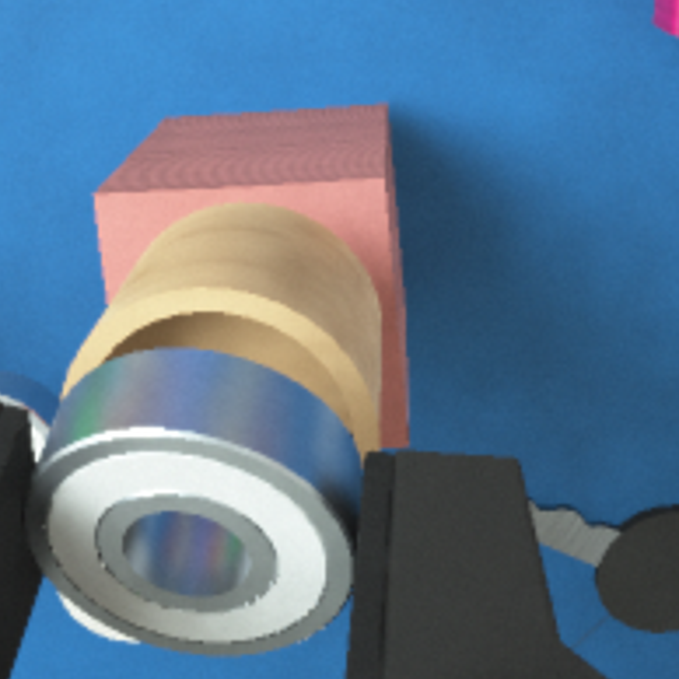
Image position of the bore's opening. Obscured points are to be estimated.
(217, 437)

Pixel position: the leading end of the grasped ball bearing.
(205, 469)

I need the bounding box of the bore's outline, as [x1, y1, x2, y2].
[83, 312, 354, 552]

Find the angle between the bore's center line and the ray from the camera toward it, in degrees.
26

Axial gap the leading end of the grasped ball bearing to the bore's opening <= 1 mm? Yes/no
No

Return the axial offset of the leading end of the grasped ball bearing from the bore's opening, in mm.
18

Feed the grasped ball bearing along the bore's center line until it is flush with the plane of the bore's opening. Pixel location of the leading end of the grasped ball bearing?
(233, 382)

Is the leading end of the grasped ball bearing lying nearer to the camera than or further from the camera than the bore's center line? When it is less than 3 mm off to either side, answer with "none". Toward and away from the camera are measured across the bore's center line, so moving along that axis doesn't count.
Nearer

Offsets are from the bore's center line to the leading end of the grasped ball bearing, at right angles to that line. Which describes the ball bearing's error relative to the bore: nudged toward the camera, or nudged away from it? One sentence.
It's nudged toward the camera.

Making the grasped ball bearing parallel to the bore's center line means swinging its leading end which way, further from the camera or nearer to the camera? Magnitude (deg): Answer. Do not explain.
17° further

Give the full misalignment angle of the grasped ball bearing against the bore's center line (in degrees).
17
